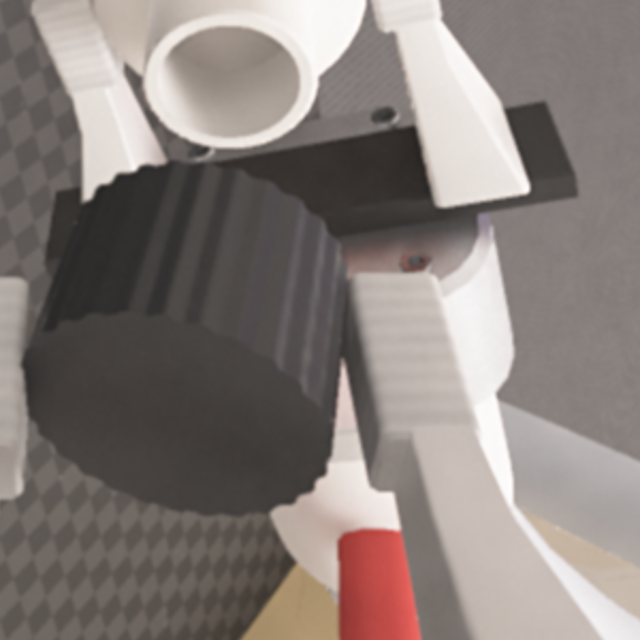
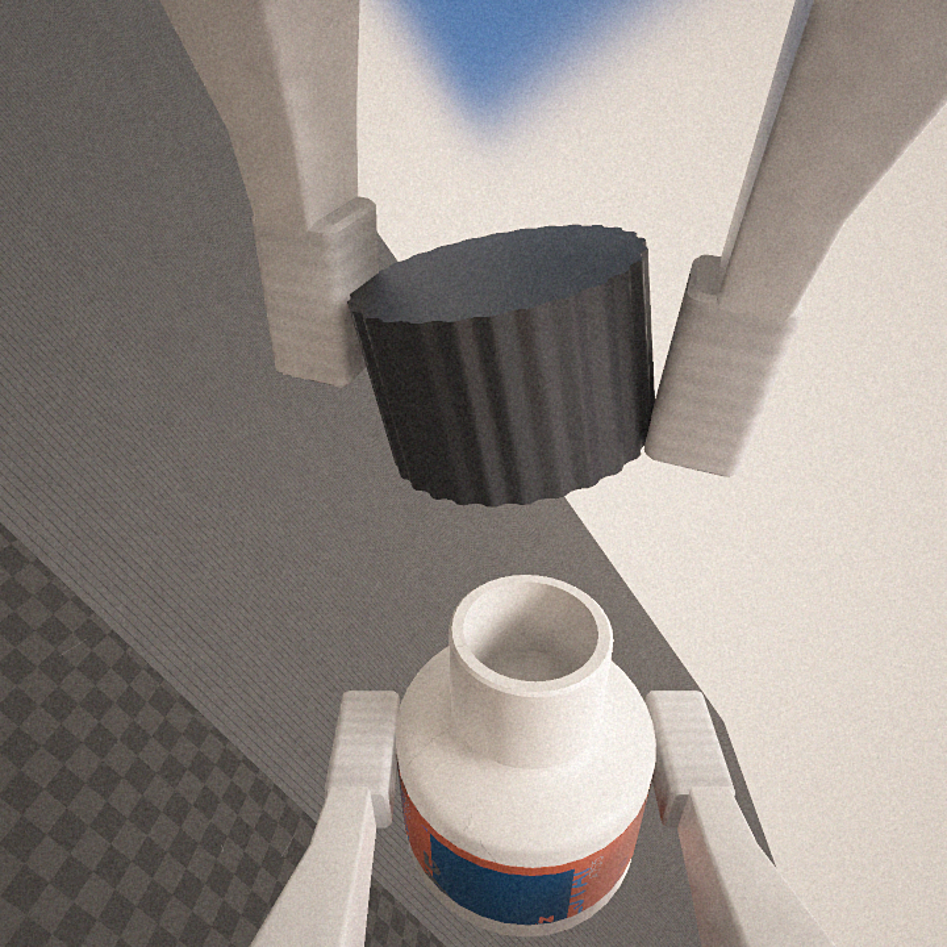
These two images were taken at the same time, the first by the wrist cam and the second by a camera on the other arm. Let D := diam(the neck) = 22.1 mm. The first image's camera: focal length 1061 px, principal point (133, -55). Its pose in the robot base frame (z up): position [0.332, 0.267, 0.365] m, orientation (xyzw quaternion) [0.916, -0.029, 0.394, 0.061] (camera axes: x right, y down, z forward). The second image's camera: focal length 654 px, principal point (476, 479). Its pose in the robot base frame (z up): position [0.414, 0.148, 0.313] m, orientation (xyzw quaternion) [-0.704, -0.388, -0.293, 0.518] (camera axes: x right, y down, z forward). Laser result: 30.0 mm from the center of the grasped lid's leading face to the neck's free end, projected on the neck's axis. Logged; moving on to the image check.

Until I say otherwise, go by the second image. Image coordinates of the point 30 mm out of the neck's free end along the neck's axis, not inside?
(542, 432)
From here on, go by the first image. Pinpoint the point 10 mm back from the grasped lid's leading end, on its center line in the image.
(188, 345)
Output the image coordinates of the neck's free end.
(229, 83)
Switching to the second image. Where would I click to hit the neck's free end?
(530, 627)
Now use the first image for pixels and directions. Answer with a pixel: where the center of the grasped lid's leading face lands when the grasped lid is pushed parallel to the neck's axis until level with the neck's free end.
(210, 83)
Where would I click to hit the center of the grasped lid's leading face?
(208, 264)
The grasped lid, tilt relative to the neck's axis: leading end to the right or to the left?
Right
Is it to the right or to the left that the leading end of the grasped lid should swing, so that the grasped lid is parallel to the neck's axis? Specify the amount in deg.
11° left
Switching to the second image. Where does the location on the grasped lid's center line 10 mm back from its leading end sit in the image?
(507, 345)
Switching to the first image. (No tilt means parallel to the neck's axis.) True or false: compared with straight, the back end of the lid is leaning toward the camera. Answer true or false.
false
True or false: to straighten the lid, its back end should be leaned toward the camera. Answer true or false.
true
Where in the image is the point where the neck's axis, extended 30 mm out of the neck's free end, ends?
(231, 264)
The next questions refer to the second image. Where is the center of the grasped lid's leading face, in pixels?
(521, 430)
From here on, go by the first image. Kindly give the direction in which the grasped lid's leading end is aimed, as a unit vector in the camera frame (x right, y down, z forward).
[0.25, -0.53, 0.81]
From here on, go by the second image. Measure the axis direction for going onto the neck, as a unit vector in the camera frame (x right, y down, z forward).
[0.00, 0.84, 0.55]
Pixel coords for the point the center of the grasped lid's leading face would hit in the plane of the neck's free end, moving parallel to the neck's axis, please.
(513, 624)
